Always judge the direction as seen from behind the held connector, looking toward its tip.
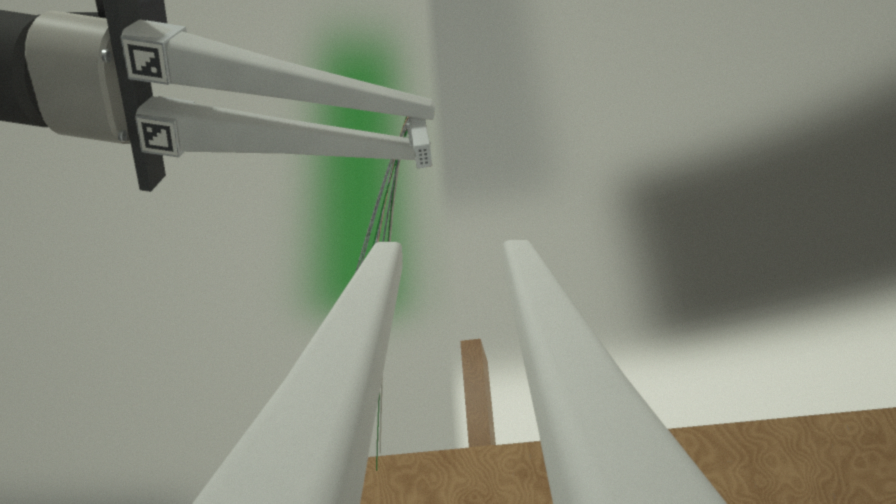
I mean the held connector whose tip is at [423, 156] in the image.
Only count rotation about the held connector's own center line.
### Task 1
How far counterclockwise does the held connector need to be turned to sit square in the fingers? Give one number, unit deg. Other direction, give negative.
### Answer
12
